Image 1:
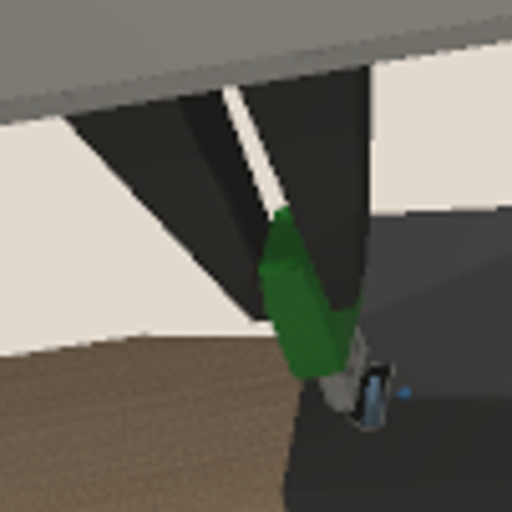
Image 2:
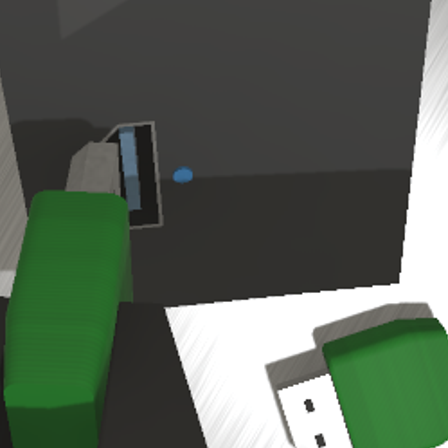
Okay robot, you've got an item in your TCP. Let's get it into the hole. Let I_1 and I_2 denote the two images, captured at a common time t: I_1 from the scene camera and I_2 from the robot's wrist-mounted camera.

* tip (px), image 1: (347, 381)
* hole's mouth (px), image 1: (370, 395)
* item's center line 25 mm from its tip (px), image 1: (296, 255)
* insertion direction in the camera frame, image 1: [0.14, 0.74, 0.66]
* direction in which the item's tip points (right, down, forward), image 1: [0.28, 0.73, 0.62]
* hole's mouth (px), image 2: (130, 178)
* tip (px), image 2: (98, 190)
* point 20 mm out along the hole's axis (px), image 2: (140, 338)
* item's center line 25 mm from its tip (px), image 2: (61, 407)
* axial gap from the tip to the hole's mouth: 2 mm
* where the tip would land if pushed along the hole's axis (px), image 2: (97, 174)
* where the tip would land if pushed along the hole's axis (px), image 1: (349, 393)

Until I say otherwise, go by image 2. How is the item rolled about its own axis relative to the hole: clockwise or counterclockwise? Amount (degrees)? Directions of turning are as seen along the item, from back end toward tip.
clockwise, 2°

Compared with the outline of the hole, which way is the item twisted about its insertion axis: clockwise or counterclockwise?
It's twisted clockwise.

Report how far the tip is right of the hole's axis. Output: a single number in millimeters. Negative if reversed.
-3

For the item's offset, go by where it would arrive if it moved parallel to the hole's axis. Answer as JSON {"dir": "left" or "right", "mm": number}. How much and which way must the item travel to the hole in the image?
{"dir": "right", "mm": 3}

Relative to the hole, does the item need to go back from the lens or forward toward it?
Back from the lens, 1 mm.

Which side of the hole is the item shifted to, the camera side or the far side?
The camera side, 1 mm.

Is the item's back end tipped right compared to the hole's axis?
no

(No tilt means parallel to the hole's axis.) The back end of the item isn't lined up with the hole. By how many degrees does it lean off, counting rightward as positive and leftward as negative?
-9°
